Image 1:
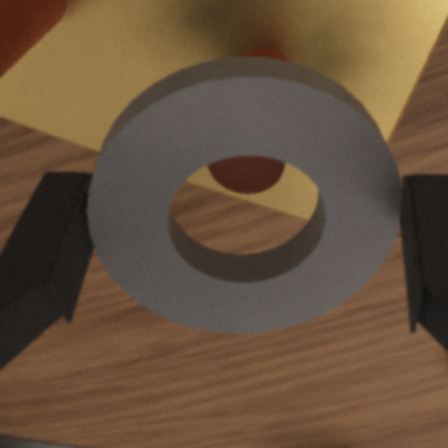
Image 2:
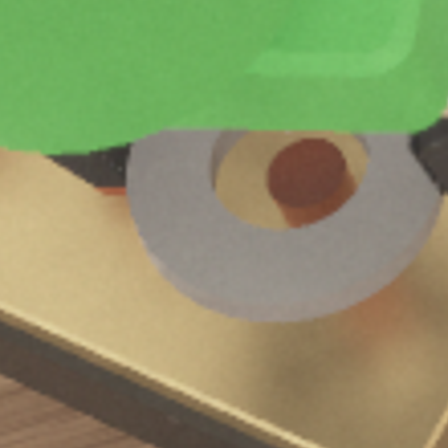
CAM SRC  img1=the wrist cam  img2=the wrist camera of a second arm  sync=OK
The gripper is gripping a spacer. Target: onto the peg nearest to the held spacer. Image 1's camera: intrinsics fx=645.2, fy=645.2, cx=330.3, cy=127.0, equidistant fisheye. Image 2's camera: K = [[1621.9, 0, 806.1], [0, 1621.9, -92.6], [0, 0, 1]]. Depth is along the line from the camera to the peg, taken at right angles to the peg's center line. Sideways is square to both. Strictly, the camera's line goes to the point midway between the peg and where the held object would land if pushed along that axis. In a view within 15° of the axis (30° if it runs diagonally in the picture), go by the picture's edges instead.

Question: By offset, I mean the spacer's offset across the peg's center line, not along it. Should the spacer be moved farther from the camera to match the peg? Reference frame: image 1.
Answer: No

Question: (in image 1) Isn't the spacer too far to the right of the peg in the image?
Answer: Yes

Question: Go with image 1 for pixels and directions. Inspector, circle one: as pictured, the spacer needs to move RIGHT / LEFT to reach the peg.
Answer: Left

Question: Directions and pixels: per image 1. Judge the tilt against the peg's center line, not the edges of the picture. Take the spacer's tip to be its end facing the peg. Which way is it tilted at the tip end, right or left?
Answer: left

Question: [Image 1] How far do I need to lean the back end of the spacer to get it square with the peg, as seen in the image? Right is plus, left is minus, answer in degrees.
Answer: -9.7°
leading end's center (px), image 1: (244,196)
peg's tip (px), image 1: (245,161)
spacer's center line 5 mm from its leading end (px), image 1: (246,213)
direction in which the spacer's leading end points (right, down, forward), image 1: [-0.17, -0.48, 0.86]
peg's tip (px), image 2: (305,172)
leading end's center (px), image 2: (293,181)
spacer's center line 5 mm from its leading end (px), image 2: (291,167)
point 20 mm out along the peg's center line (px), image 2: (274,112)
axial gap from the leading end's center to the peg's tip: 4.5 mm
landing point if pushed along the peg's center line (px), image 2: (300,193)
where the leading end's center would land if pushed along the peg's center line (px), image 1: (247,181)

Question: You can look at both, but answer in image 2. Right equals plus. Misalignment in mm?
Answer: -2.4 mm

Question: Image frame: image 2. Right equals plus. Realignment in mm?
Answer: 2.4 mm

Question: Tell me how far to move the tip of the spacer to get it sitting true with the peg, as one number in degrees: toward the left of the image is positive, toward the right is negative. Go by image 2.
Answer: -7.8°

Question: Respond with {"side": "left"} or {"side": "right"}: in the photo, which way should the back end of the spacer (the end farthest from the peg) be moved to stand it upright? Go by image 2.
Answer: {"side": "left"}
